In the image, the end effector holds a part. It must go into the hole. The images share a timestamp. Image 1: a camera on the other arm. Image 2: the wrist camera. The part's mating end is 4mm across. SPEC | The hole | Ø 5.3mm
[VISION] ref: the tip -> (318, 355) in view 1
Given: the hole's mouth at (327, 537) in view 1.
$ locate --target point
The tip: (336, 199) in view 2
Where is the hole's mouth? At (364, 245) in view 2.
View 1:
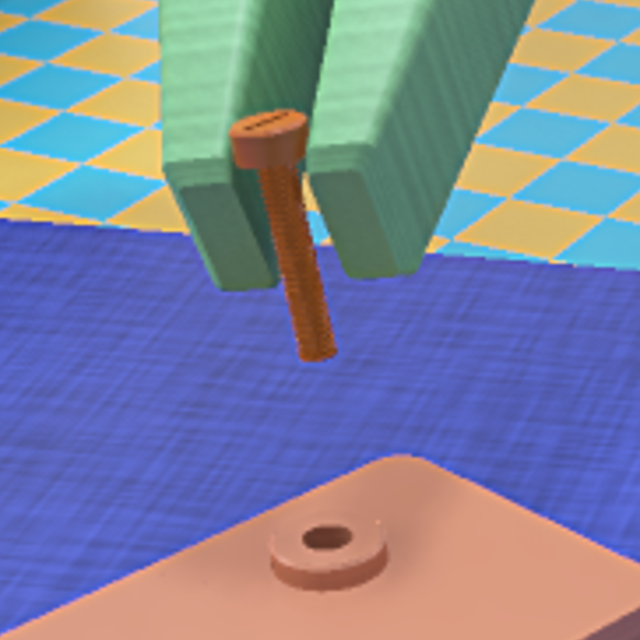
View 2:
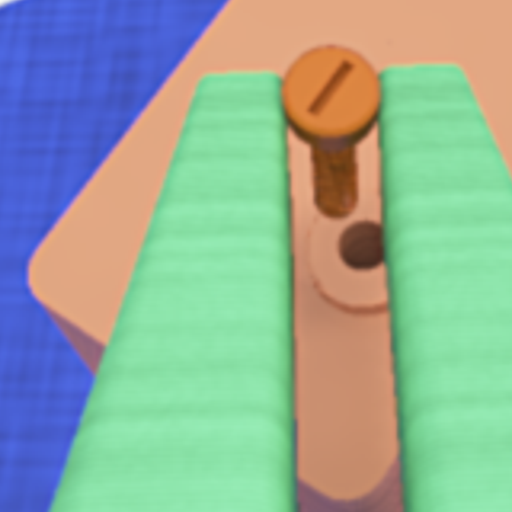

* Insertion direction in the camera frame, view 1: [0.01, 0.84, 0.55]
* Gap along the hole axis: 18.8 mm
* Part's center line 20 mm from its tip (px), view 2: (331, 108)
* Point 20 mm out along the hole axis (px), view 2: (330, 152)
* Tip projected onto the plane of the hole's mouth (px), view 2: (367, 283)

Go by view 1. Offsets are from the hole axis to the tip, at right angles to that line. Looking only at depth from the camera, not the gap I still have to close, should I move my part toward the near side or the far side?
Toward the near side.

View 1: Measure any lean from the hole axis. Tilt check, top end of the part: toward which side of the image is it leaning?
Left

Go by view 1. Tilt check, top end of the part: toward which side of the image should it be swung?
Right

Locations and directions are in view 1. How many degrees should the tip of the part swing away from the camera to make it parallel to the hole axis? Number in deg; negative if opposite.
7

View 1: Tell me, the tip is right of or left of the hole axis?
Right

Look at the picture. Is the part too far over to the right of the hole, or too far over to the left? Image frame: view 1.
right
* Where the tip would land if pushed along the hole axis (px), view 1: (335, 518)
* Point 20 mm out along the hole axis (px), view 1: (309, 362)
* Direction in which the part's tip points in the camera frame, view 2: [0.05, 0.55, 0.83]

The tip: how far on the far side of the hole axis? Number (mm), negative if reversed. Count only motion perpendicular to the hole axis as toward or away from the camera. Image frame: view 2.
-3.7
